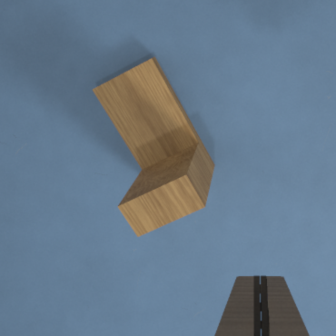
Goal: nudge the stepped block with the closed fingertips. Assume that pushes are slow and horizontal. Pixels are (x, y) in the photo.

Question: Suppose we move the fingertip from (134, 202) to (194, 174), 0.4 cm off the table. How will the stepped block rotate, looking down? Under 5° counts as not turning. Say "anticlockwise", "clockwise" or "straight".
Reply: anticlockwise
